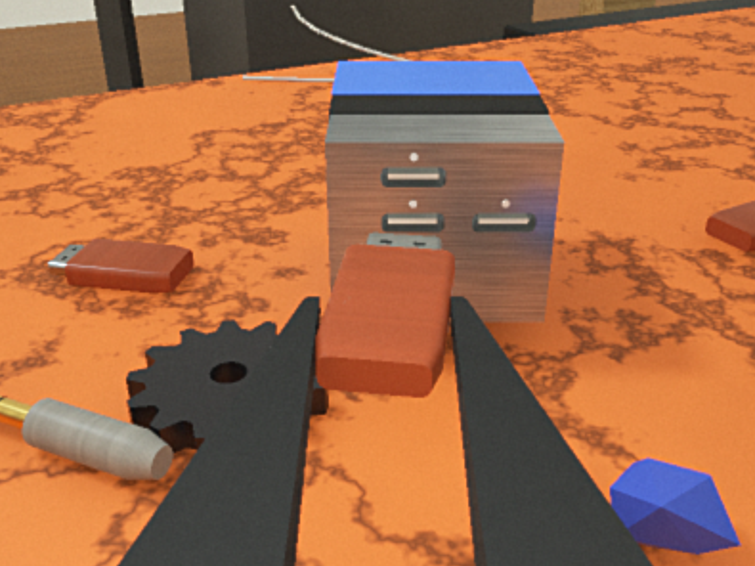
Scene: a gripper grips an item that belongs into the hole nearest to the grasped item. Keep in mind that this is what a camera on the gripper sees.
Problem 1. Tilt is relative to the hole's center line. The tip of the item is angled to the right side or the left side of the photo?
It is angled to the right side.
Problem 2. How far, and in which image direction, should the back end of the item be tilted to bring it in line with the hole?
8° to the right
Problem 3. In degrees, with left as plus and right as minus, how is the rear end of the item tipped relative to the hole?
+8°
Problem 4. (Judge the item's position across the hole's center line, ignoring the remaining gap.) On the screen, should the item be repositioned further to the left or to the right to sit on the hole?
It should be repositioned further to the right.
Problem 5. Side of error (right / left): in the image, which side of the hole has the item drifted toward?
Left
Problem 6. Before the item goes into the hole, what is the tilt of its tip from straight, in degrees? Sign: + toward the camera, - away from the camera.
+4°
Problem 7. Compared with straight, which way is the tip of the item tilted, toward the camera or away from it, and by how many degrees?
Toward the camera, 4°
